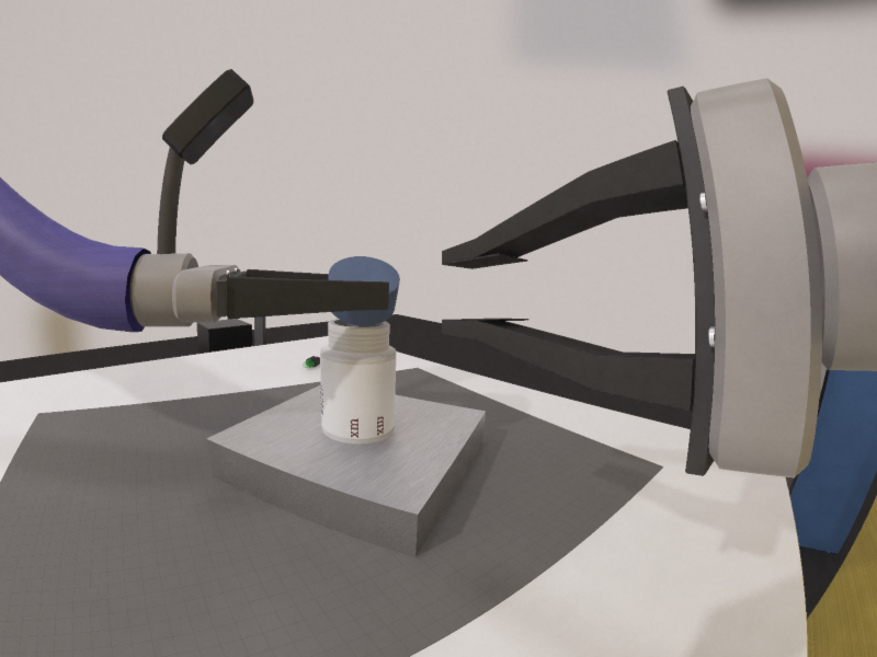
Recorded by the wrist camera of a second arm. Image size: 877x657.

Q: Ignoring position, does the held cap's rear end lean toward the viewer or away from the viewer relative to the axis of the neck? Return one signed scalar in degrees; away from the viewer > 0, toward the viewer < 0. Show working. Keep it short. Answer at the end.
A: If it were straight, the held cap would be seen about 83° from end-on
It's seen about 51° from end-on
Its rear end leans 83 - 51 = 32° toward the viewer, so its bottom points away from the viewer
Answer: -32
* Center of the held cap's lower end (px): [361, 303]
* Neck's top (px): [359, 322]
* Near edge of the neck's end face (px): [358, 328]
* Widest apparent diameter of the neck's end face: 59 px
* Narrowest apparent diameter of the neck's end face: 10 px
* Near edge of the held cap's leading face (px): [359, 325]
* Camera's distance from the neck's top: 29.5 cm
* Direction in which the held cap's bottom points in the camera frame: [-0.20, 0.74, 0.64]
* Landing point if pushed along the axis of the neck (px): [360, 322]
